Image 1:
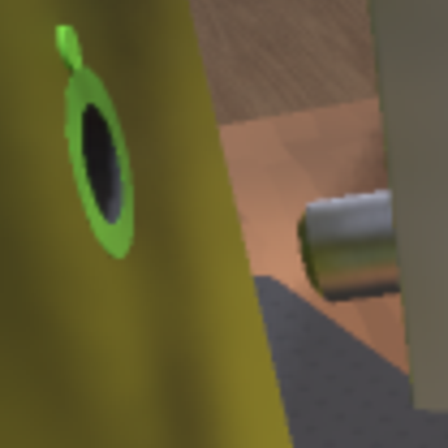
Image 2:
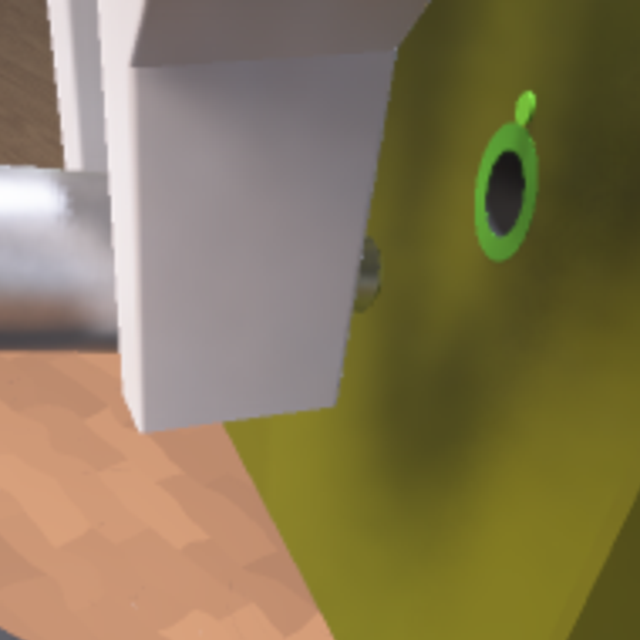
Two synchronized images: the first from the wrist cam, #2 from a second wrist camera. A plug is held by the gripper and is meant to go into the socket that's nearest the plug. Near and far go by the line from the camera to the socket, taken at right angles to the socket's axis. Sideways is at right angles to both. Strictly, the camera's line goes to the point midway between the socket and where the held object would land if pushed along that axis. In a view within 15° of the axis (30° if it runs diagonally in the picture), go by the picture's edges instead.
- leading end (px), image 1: (308, 255)
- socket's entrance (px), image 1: (102, 165)
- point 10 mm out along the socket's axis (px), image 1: (274, 164)
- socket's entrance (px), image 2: (504, 194)
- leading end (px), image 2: (371, 275)
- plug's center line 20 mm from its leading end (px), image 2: (141, 267)
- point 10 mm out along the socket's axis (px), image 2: (392, 200)
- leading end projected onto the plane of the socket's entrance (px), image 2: (488, 266)
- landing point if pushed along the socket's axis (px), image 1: (132, 256)
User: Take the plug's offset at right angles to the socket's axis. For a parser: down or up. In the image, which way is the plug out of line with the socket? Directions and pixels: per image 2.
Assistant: down
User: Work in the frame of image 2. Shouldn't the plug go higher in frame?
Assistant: Yes
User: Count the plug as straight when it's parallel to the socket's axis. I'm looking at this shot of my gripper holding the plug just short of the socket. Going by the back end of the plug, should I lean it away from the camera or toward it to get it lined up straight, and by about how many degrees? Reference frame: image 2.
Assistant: Away from the camera, 4.3°
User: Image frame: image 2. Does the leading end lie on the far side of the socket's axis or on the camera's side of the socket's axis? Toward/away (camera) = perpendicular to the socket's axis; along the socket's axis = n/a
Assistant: far side
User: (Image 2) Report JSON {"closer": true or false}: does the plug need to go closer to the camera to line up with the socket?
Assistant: {"closer": true}
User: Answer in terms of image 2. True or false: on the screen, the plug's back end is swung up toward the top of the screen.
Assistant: True
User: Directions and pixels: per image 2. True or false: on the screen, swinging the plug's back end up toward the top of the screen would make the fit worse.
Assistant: True
